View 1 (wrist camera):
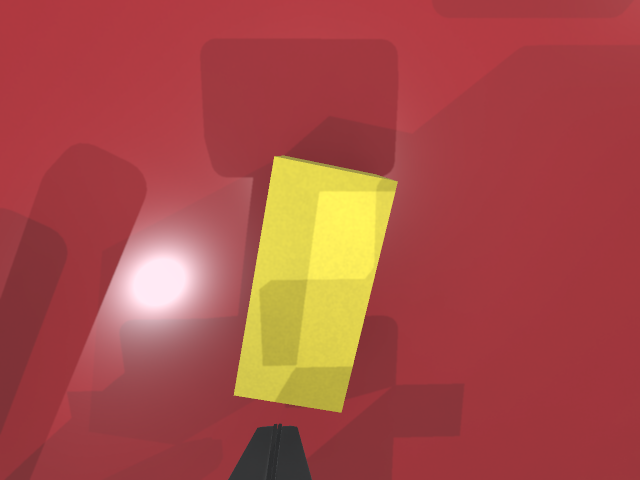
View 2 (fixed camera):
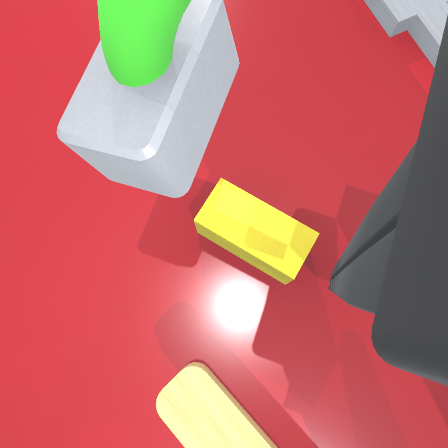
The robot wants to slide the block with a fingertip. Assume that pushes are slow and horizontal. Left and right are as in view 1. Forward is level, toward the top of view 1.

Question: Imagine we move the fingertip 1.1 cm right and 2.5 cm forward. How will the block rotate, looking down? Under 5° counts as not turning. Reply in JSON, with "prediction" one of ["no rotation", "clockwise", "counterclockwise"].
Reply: {"prediction": "counterclockwise"}

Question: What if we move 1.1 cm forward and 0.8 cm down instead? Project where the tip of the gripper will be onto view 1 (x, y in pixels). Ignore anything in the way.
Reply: [279, 384]
